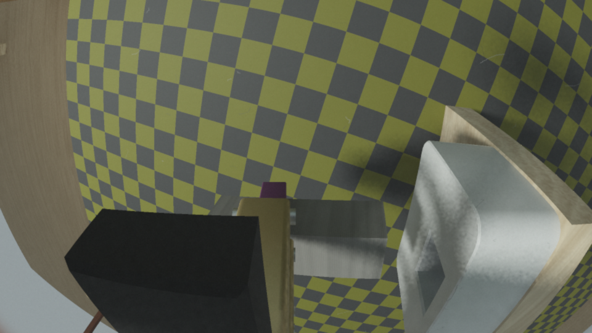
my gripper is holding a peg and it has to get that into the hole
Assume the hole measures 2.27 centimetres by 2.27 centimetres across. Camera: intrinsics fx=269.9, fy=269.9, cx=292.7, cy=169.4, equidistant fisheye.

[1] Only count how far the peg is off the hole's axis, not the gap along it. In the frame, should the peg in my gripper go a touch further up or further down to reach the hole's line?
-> down
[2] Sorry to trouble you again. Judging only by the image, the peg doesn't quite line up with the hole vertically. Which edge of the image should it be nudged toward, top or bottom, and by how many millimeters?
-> Bottom, 13 mm
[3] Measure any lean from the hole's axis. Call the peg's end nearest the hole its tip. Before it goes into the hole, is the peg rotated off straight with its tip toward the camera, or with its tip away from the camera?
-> It's rotated with its tip toward the camera.
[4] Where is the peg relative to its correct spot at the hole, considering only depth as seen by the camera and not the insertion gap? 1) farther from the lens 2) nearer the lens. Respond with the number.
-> 1
